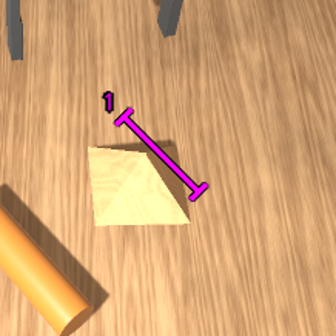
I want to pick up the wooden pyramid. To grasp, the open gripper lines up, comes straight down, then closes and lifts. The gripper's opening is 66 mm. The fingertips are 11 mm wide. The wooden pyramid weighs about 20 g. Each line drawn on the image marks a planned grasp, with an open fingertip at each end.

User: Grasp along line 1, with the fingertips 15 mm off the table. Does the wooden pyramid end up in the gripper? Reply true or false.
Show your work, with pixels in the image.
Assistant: Open fingertips: (123, 117) and (198, 191)
Way in: clear.
The fingers overlap it by 7 mm from their tips.
They meet a corner or a slope.
That's too steep for friction to hold.
Answer: false
